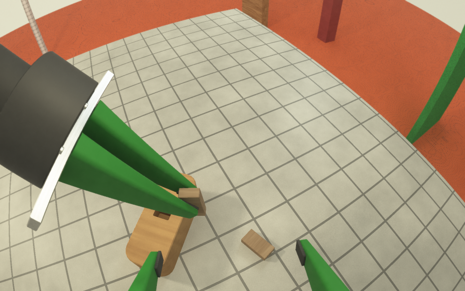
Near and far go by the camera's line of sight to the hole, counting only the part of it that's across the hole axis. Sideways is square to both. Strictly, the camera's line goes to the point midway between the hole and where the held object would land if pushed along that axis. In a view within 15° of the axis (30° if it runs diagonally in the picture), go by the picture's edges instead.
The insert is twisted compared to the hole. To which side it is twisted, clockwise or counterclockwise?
Counterclockwise
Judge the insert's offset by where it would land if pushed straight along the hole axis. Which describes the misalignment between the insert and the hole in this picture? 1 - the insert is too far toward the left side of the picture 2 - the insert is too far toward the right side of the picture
2
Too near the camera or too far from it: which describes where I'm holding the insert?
Too near the camera.
